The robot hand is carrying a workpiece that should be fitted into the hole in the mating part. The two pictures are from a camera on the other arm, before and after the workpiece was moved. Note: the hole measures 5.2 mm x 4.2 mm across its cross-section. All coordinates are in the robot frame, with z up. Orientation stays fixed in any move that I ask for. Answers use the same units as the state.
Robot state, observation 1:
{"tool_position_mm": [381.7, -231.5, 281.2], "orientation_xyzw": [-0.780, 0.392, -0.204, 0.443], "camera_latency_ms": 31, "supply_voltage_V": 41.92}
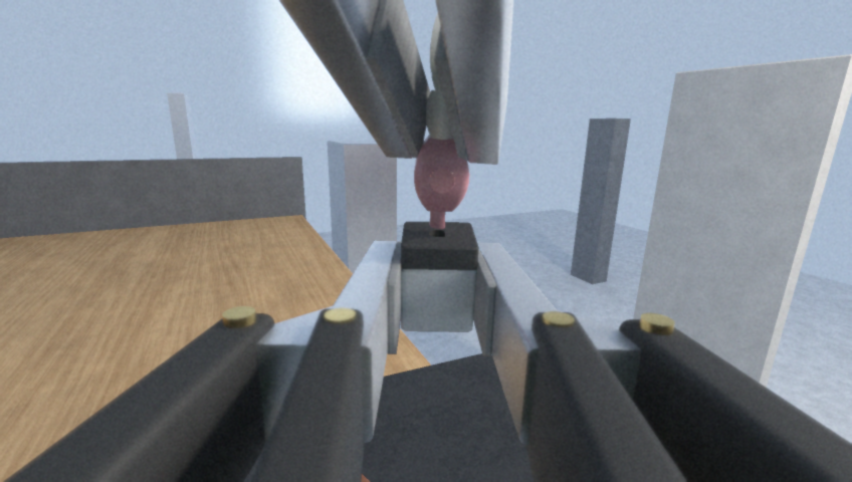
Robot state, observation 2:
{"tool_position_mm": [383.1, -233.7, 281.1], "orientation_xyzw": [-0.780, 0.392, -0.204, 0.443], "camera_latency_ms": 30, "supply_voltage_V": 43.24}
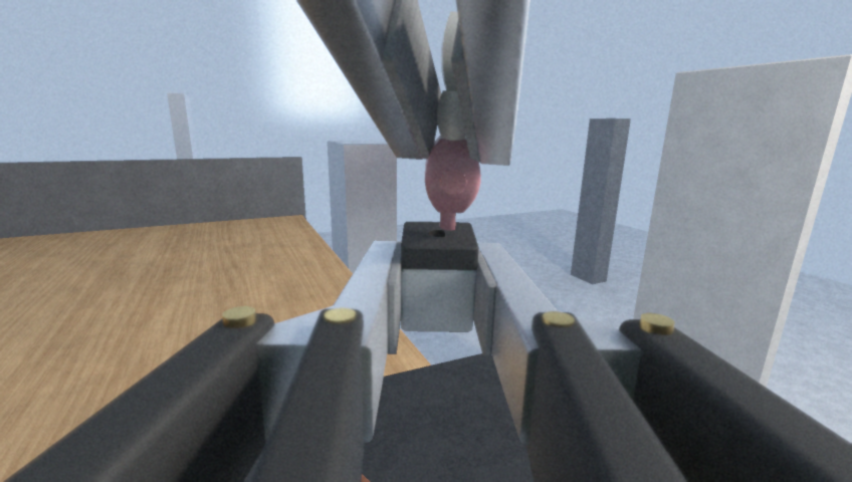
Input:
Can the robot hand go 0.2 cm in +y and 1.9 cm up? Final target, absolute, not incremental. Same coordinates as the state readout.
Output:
[383.1, -231.7, 300.1]
